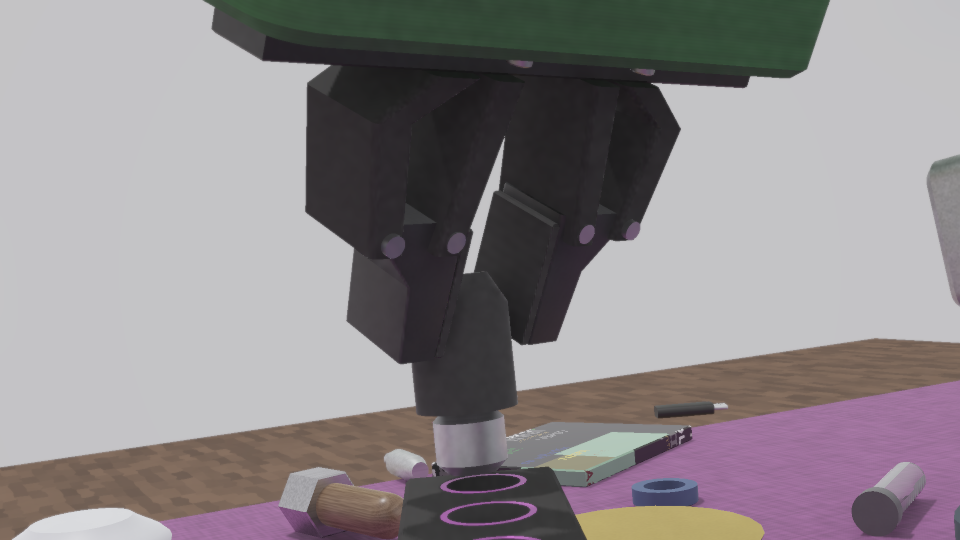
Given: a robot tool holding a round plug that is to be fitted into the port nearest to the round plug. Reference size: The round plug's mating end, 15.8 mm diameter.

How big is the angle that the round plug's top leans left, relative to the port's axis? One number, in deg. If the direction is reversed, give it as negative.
1
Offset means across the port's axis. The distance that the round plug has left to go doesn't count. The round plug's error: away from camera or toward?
Away from the camera.
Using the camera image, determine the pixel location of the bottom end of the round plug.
(473,471)
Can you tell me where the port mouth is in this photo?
(483,483)
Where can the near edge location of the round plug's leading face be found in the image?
(473,475)
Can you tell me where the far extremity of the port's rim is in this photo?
(482,475)
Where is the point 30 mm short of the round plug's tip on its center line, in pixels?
(459,336)
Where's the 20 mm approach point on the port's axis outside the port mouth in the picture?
(476,392)
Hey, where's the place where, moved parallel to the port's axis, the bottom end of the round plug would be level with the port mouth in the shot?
(474,480)
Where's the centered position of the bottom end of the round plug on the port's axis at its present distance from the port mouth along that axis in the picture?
(482,473)
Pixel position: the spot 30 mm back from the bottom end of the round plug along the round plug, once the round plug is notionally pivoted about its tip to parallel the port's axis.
(462,336)
